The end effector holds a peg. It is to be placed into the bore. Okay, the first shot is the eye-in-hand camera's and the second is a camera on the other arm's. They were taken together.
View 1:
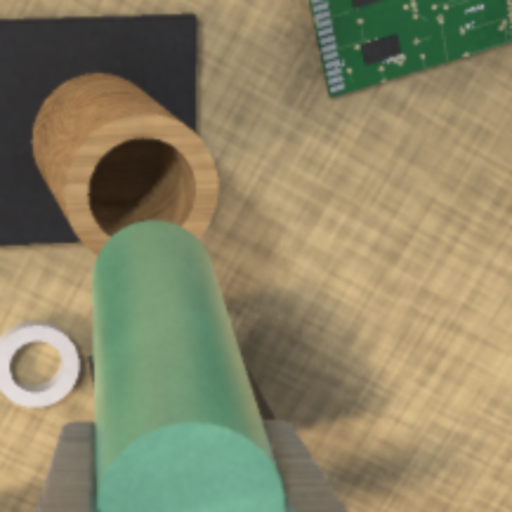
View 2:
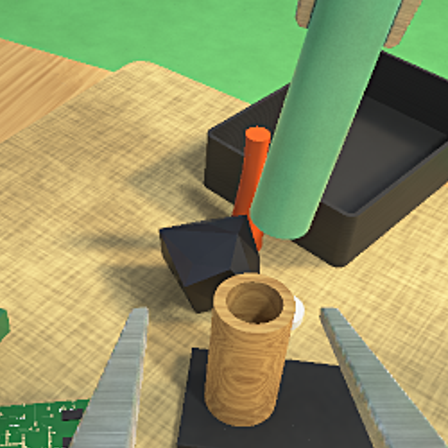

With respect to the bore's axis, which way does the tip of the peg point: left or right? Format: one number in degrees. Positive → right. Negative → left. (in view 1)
8

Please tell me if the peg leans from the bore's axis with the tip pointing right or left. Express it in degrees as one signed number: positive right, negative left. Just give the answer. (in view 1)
8

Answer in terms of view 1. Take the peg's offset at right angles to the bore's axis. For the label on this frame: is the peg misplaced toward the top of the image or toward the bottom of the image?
Bottom

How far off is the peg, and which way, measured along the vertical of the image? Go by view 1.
8 mm toward the bottom

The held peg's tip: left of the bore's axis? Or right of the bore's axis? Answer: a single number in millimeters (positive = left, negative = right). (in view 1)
4
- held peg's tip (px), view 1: (152, 280)
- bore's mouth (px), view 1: (142, 192)
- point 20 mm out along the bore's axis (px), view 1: (161, 214)
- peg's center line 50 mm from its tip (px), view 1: (168, 373)
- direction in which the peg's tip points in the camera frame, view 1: [0.00, -0.36, 0.93]
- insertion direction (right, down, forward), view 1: [-0.14, -0.35, 0.93]
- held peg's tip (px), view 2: (279, 218)
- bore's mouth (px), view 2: (254, 302)
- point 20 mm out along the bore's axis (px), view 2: (260, 264)
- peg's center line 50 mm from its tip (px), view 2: (323, 96)
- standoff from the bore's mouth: 36 mm
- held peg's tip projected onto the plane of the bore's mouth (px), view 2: (267, 288)
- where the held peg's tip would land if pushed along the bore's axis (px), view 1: (120, 233)
